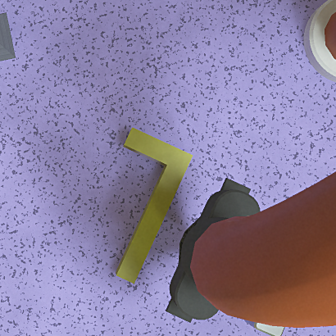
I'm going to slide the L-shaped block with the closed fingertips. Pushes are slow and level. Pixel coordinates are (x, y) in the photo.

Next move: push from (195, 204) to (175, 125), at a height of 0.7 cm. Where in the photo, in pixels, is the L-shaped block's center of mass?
(152, 197)

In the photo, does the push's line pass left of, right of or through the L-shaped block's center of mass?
Right of it

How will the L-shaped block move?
It slides, and turns counterclockwise by about 15° (seen from above).
